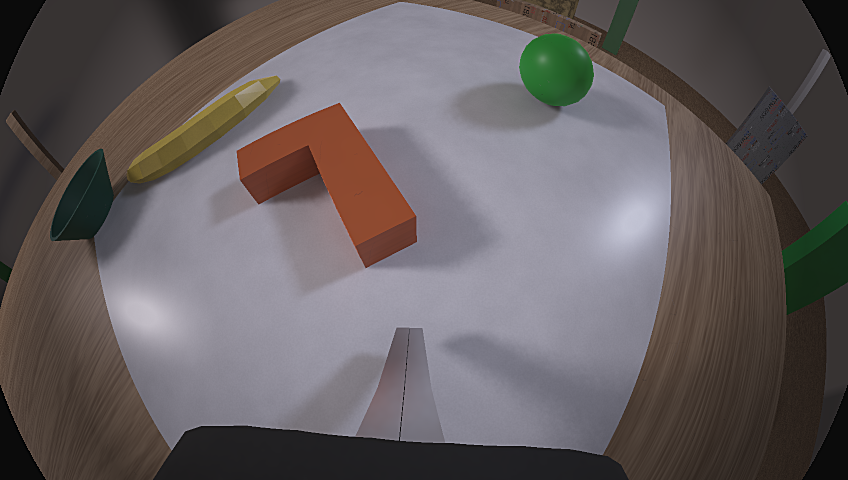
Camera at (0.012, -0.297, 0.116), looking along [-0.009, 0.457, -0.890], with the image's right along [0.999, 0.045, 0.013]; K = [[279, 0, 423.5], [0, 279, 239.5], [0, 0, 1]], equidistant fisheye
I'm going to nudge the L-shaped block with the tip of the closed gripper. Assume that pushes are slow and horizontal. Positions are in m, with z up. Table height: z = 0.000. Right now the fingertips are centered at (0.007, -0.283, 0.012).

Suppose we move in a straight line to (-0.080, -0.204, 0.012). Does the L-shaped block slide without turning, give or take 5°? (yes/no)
no

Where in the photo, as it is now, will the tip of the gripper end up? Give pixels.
(265, 170)
